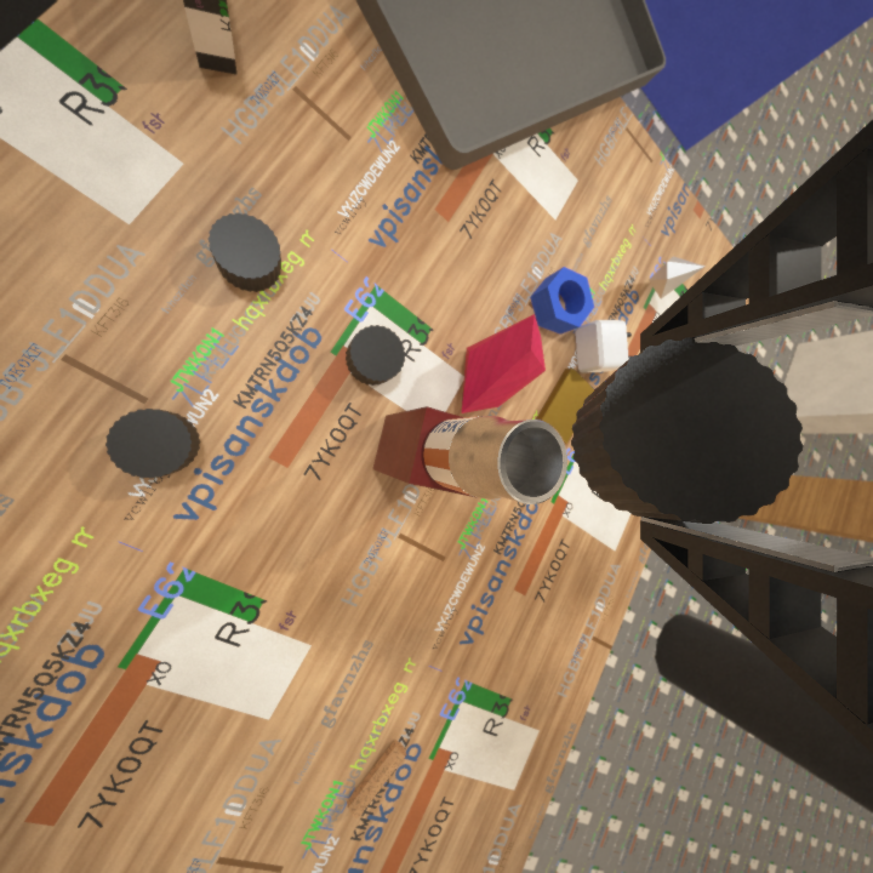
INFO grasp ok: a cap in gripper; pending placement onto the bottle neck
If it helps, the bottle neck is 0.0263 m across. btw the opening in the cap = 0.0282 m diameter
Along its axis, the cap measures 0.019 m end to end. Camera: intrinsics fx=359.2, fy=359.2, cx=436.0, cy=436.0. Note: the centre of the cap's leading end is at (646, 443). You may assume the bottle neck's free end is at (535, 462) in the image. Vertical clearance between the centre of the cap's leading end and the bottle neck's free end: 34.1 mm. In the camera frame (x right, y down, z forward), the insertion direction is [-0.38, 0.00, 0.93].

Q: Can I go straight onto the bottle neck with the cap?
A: Not yet. Swing the cap's tail end 8° down in the image and 29° away from the camera, pivoting on its leading end. Move the cap 0.0066 m down in the image and 0.0035 m toward the camera. Then push it straight on.
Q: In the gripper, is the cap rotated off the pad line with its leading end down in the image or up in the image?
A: Down
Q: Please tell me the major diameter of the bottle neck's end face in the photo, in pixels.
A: 82
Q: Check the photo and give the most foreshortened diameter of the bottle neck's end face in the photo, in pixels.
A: 67
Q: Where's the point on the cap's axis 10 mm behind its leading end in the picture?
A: (670, 435)
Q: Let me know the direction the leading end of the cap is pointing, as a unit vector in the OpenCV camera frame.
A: [0.10, 0.17, 0.98]
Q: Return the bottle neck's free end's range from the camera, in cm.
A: 11.5 cm
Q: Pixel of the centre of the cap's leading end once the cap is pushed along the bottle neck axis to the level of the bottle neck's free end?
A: (545, 441)
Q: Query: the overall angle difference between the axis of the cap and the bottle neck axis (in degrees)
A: 30
